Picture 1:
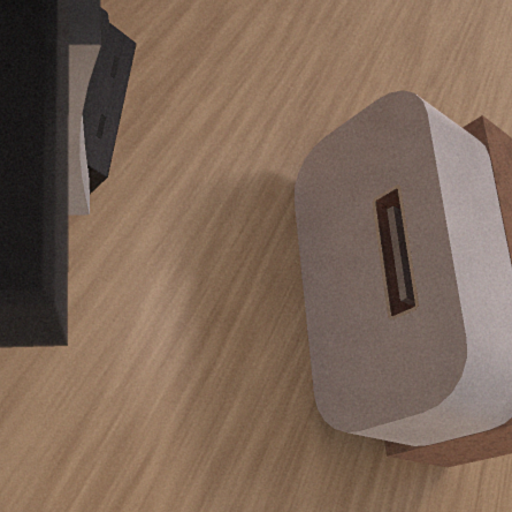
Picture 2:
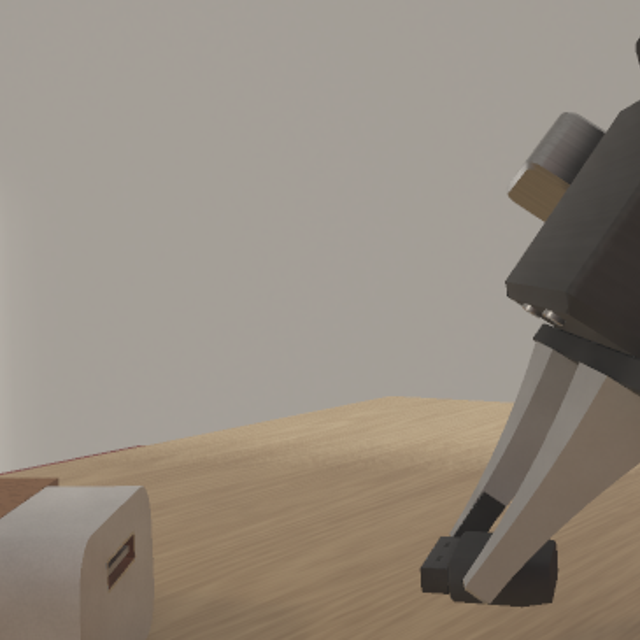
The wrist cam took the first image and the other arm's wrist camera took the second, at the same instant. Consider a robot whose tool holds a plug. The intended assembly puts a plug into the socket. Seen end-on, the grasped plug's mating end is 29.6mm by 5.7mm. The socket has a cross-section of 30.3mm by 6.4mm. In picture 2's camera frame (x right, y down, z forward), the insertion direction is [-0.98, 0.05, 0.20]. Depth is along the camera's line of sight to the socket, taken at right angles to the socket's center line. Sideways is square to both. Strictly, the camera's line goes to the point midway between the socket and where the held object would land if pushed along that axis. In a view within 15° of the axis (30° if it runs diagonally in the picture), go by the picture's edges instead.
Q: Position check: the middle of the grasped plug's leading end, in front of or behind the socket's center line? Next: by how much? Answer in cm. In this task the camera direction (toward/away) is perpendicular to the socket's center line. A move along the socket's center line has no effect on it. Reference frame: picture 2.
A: 0.01 cm behind

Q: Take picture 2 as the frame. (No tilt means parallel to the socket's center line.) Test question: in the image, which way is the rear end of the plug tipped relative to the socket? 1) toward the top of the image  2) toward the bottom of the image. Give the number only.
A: 2

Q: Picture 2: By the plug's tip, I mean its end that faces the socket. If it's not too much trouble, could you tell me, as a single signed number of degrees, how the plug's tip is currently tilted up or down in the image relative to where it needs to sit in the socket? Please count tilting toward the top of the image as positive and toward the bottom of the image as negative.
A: +3°

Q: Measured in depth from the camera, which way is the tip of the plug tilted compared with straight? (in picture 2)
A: Away from the camera

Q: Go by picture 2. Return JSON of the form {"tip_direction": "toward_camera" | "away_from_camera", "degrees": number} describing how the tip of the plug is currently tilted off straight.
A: {"tip_direction": "away_from_camera", "degrees": 12}

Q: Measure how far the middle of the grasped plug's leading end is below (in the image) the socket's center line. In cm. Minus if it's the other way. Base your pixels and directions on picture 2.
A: -0.03
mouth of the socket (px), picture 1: (394, 251)
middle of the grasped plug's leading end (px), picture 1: (114, 117)
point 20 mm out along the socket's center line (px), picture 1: (338, 224)
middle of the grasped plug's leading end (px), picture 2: (431, 562)
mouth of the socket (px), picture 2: (121, 560)
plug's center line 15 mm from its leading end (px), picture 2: (496, 567)
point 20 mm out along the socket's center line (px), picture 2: (199, 561)
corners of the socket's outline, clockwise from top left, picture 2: (133, 533), (134, 557), (108, 590), (107, 563)
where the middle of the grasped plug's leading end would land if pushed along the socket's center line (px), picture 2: (121, 559)
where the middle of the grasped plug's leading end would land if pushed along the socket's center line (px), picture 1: (395, 251)

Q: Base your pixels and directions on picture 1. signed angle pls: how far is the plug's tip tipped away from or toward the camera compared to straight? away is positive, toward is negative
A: -9°

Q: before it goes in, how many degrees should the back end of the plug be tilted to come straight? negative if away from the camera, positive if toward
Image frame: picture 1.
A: +9°

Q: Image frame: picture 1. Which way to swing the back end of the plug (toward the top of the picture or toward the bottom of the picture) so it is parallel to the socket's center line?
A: down
